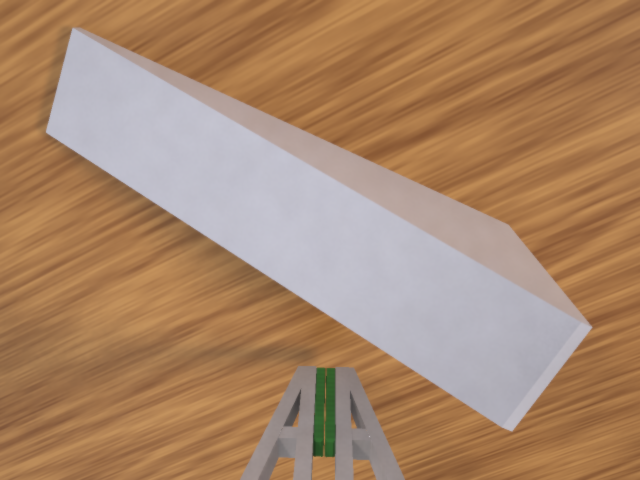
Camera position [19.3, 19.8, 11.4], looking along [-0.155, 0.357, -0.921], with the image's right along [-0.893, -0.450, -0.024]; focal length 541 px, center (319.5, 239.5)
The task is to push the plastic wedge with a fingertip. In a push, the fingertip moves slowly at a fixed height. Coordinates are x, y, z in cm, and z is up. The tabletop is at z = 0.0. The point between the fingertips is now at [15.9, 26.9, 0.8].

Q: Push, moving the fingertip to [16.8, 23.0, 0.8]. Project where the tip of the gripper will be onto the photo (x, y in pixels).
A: [371, 220]

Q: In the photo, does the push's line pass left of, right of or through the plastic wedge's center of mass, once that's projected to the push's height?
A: Right of it

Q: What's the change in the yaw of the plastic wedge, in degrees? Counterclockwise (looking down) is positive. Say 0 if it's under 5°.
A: 20

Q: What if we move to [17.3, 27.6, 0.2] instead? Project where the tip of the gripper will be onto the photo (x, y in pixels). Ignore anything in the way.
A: [260, 357]

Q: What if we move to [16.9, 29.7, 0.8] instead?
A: [240, 440]

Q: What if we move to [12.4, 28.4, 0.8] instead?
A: [420, 467]

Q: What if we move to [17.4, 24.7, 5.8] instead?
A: [296, 439]

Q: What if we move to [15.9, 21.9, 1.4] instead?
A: [442, 203]

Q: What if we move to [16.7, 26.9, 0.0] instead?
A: [297, 342]
